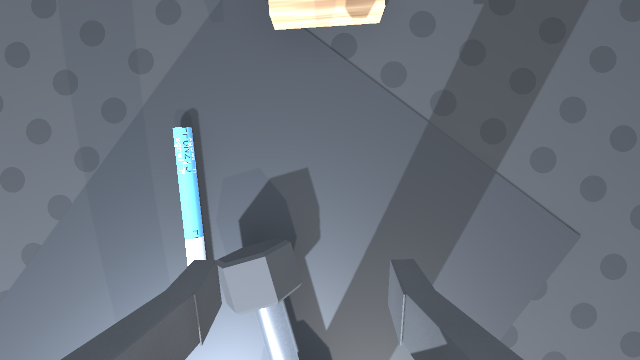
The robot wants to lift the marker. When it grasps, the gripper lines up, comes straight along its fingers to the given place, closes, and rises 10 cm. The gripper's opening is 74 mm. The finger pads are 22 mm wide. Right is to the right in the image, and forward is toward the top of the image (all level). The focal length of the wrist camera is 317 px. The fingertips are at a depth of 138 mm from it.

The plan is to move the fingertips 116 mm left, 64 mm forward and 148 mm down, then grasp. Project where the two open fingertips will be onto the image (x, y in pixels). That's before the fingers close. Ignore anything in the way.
(147, 156) and (228, 155)

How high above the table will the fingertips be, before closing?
10 mm

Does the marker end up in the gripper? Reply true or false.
true

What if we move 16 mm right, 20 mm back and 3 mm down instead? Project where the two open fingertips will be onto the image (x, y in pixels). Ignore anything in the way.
(257, 324) and (423, 324)

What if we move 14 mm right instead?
(250, 282) and (420, 282)

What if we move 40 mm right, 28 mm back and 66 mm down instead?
(316, 291) and (431, 290)

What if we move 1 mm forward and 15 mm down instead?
(229, 269) and (382, 269)
